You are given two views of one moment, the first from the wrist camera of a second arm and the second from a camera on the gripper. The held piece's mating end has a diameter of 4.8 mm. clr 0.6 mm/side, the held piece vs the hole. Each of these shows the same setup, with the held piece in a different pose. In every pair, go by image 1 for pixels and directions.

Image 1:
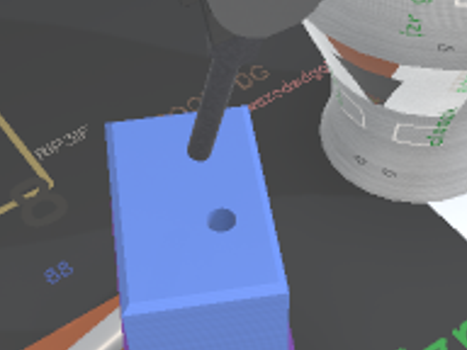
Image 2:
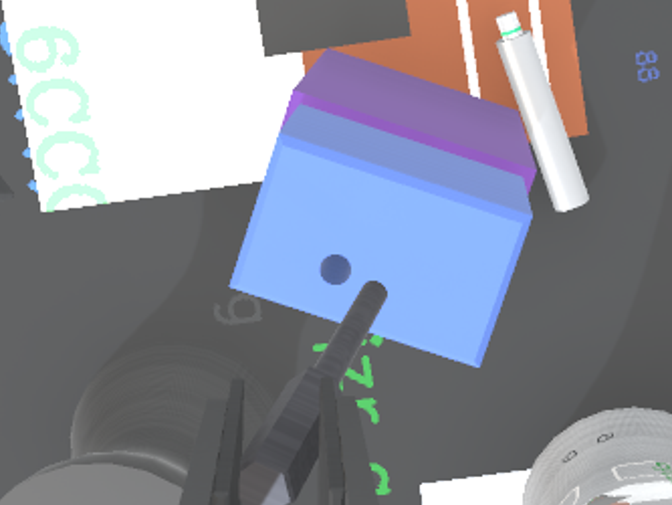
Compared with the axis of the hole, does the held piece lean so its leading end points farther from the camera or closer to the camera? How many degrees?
Farther, 8 degrees
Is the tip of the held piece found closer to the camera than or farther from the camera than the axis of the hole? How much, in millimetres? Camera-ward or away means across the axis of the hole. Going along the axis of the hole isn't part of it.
Farther, 7.6 mm
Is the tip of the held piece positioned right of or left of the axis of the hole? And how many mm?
Left, 3.3 mm
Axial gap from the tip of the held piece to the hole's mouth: 12.4 mm

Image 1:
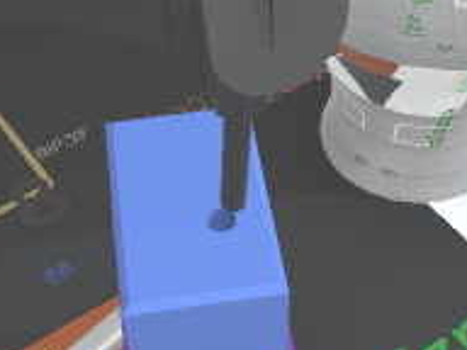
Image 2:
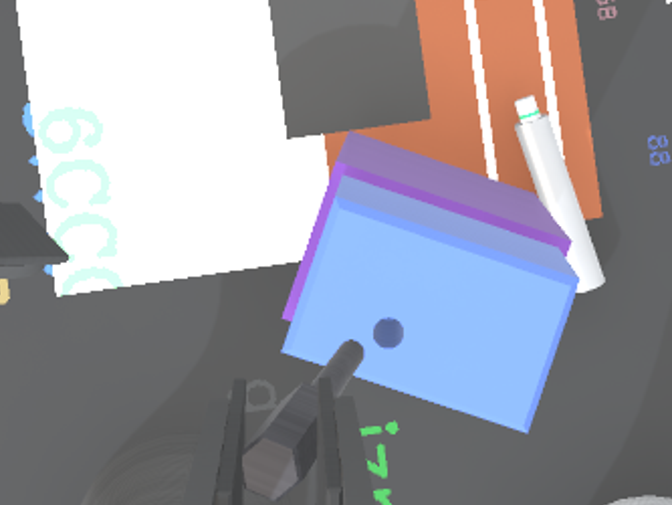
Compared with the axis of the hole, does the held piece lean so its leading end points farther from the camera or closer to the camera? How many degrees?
Farther, 9 degrees
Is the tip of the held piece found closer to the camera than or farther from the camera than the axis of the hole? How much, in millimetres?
Closer, 6.1 mm
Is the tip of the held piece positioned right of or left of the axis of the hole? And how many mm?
Right, 2.4 mm
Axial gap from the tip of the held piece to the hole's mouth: 13.1 mm
